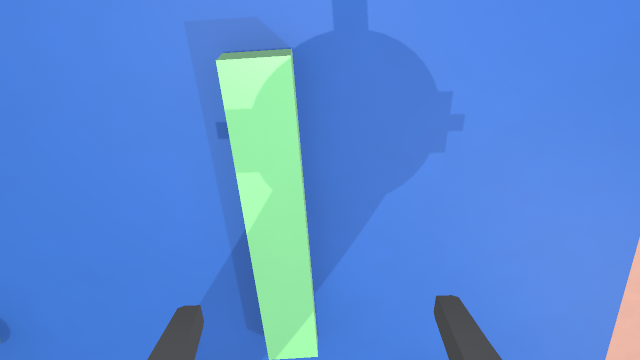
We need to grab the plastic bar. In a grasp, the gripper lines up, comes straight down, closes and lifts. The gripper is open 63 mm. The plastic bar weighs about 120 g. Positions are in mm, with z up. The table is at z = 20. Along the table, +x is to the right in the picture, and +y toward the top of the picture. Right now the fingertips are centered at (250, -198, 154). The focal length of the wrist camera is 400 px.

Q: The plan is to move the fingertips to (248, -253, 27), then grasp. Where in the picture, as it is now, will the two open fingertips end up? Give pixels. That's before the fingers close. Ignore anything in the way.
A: (258, 220) and (360, 216)

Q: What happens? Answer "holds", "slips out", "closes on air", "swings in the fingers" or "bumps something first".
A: bumps something first

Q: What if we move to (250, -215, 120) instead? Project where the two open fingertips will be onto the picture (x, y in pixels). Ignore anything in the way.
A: (230, 277) and (402, 270)

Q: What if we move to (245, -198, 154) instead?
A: (184, 314) and (417, 305)
